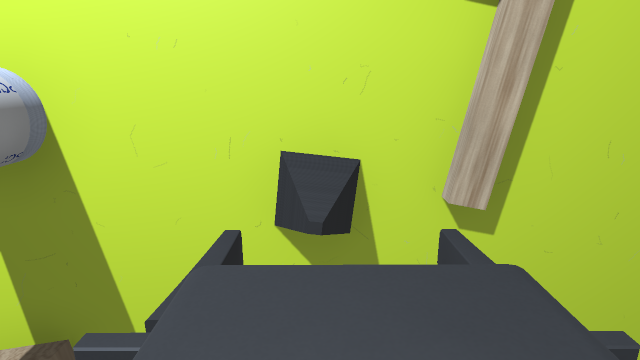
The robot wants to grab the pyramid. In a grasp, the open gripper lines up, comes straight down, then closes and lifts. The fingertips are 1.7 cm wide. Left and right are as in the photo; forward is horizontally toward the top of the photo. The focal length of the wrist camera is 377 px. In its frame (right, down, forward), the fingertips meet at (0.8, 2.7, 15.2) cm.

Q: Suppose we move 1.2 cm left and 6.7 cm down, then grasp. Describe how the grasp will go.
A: It's held firmly, and lifts cleanly.
